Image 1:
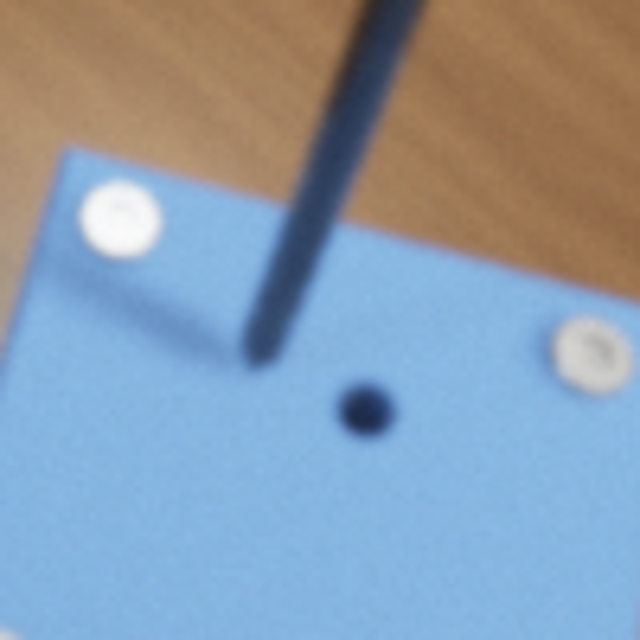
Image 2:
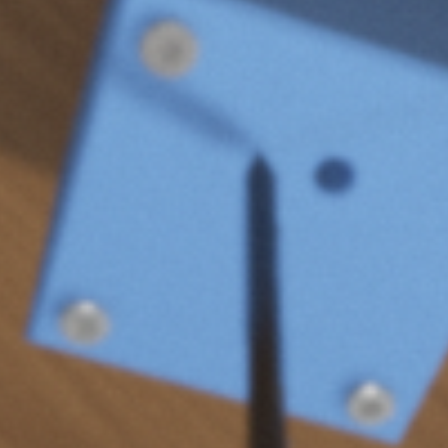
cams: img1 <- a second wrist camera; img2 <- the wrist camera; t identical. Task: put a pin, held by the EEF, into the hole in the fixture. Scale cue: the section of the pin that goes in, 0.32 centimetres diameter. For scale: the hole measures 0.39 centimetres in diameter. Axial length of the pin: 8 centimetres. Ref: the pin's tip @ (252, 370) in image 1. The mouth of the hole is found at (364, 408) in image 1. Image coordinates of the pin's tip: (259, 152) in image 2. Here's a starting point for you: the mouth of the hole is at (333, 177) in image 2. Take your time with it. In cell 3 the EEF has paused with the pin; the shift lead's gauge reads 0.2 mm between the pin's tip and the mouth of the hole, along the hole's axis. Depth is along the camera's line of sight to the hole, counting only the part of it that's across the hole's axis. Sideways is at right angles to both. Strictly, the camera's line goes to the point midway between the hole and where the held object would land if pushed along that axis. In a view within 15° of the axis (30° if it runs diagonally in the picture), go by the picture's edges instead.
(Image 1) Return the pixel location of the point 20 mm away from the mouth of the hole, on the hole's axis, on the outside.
(416, 285)
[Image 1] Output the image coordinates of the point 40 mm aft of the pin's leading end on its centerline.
(363, 80)
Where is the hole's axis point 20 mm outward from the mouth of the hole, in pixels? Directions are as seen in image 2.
(336, 298)
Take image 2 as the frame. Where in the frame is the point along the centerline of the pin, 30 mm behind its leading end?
(264, 343)
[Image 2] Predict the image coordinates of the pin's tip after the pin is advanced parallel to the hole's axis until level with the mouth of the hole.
(259, 151)
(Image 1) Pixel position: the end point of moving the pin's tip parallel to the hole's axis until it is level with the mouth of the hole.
(252, 371)
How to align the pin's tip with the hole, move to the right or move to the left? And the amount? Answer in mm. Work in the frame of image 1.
right, 8 mm
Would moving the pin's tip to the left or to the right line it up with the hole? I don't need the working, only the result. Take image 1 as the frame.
right
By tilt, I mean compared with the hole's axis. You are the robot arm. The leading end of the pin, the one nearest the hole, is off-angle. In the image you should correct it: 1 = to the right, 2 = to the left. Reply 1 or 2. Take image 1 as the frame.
1
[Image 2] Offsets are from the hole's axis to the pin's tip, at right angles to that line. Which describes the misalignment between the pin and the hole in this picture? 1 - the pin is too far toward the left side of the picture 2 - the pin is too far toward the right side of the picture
1
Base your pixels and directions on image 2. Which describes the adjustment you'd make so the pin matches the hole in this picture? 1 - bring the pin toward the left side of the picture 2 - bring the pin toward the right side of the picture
2
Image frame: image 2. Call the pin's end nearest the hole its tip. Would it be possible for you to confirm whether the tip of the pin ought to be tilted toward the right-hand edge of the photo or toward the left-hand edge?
It ought to be tilted toward the right-hand edge.
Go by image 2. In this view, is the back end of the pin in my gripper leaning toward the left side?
No
